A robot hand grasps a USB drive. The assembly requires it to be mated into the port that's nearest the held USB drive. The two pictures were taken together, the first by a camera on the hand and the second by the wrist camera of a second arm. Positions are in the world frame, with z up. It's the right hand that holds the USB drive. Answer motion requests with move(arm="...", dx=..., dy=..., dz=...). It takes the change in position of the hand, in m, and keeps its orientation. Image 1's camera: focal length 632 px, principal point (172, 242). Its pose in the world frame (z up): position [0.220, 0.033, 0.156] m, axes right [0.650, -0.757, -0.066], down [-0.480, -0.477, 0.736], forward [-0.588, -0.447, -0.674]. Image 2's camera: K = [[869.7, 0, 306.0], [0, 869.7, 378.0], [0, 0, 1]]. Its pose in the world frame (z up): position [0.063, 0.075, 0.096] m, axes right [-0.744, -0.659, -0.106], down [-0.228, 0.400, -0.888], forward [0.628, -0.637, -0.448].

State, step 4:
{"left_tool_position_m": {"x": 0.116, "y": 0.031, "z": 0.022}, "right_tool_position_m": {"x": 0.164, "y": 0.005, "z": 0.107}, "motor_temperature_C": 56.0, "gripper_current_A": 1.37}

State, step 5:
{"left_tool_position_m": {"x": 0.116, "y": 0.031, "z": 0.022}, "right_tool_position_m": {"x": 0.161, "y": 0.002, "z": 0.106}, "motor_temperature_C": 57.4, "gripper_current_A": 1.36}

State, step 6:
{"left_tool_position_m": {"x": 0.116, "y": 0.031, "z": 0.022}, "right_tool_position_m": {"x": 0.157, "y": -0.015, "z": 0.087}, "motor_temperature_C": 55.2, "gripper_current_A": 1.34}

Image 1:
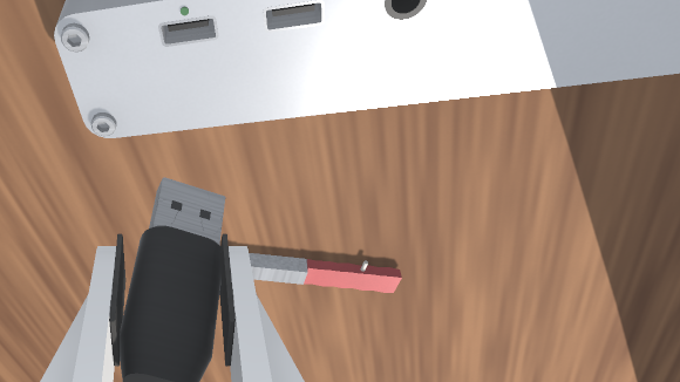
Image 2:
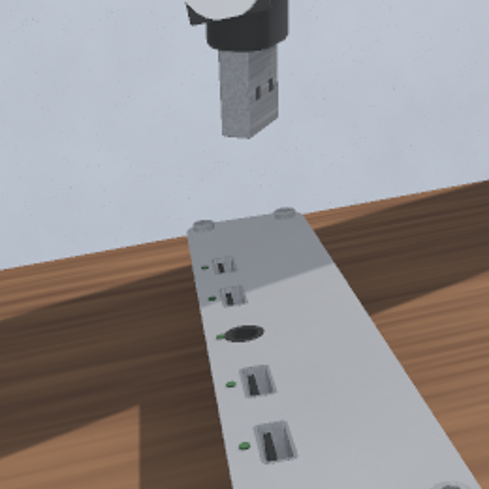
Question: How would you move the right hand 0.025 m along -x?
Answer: move(arm="right", dx=-0.025, dy=0.000, dz=0.000)
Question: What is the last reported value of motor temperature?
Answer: 55.2 C
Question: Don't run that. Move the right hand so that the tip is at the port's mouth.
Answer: move(arm="right", dx=0.000, dy=0.004, dz=-0.053)
